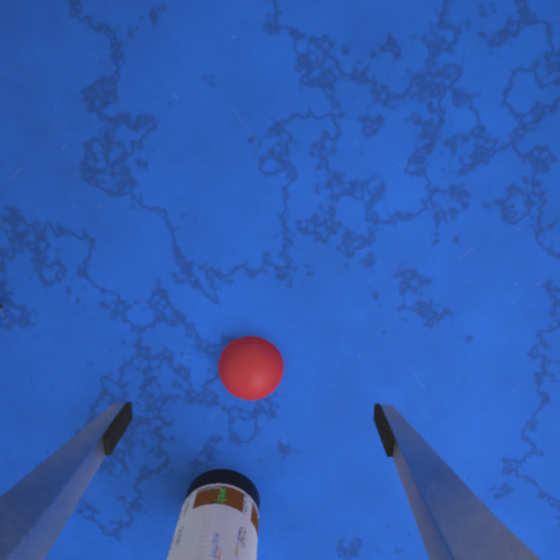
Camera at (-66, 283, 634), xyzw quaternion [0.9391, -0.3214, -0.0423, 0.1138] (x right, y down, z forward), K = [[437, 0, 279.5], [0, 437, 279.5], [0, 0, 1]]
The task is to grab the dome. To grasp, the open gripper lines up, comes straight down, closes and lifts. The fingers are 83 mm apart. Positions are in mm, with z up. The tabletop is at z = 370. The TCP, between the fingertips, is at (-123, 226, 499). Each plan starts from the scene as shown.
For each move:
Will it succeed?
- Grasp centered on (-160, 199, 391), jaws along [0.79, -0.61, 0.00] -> No
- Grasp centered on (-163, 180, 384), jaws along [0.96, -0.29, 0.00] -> No
